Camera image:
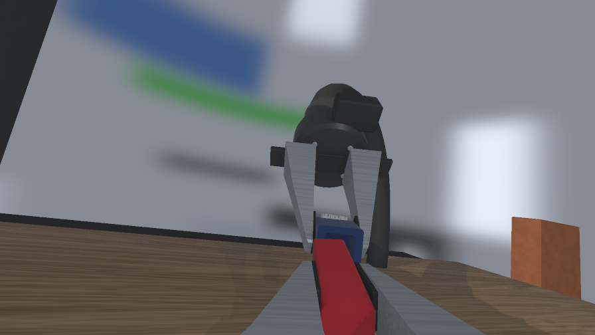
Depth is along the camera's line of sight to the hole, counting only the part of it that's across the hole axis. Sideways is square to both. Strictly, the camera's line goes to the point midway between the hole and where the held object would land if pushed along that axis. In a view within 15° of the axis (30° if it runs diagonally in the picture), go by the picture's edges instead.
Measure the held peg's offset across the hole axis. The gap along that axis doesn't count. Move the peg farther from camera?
Yes
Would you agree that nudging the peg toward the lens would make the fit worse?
Yes
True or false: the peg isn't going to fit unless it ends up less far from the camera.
False
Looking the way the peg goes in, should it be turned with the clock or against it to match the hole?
With it
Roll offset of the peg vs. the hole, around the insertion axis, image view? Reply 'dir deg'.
ccw 5
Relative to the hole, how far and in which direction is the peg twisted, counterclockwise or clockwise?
It's twisted 5° counterclockwise.
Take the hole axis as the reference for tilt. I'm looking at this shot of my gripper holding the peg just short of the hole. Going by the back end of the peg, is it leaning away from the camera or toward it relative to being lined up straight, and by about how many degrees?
Away from the camera, 6°
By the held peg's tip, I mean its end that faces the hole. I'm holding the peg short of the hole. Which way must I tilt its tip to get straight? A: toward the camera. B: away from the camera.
B
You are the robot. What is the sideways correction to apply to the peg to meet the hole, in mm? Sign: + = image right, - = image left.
+6.5 mm
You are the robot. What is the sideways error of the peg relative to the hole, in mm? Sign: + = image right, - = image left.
-6.5 mm
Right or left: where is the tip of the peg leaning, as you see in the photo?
right
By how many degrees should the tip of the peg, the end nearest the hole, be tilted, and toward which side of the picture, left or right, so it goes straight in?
3° to the left
